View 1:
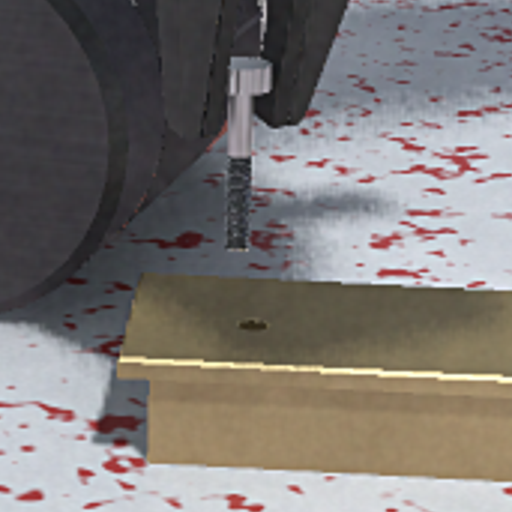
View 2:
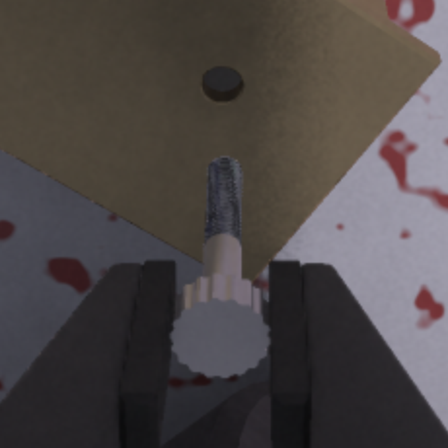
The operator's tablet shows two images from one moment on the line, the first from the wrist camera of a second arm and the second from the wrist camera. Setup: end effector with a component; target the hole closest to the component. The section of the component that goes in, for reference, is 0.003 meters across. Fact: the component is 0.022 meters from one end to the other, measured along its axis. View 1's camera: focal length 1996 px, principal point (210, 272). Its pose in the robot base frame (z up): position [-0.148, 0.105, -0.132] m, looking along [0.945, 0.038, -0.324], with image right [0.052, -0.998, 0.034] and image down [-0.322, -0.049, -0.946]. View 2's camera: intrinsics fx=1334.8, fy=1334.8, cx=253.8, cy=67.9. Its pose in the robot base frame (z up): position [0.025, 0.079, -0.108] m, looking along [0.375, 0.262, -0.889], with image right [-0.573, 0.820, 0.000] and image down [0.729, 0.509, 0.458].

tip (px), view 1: (236, 248)
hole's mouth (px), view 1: (253, 324)
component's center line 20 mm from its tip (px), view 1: (241, 82)
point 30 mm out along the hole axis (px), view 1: (264, 77)
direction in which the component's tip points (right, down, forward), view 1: [-0.02, 0.95, 0.31]
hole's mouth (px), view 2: (221, 85)
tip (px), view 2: (224, 169)
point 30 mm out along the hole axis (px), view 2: (212, 287)
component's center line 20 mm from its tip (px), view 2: (220, 318)
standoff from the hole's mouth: 9 mm
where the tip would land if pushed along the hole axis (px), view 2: (226, 120)
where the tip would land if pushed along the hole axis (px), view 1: (234, 315)

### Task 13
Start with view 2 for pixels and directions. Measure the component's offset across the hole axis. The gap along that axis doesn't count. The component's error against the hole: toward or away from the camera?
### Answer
Away

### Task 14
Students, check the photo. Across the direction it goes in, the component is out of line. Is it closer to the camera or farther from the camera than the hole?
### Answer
Farther

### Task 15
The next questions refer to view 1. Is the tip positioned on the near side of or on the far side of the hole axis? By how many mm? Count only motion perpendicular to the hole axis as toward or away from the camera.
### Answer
far side, 3 mm
